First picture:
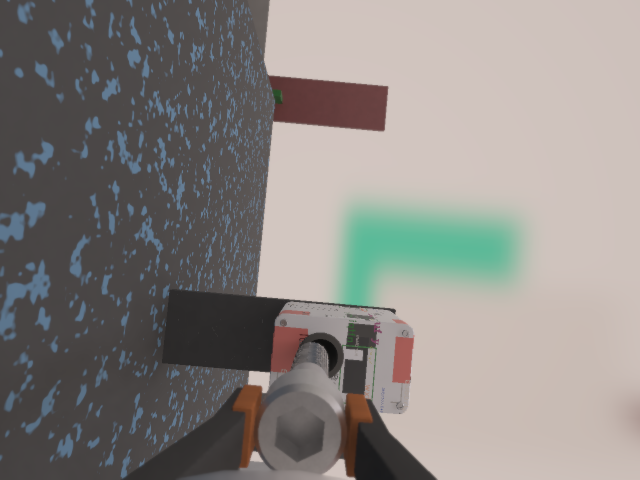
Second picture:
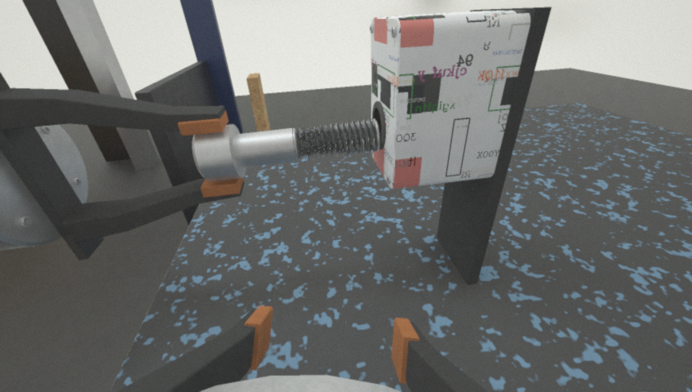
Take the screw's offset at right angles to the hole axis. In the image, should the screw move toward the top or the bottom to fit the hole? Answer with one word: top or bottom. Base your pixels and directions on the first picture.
top

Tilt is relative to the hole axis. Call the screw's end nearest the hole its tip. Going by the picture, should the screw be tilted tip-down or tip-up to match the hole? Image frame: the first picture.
tip-up

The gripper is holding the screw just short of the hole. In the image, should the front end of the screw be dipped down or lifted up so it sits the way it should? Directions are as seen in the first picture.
up

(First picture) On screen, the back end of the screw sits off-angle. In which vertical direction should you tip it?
Down

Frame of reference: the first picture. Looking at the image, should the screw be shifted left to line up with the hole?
No

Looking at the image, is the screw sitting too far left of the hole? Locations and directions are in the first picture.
Yes
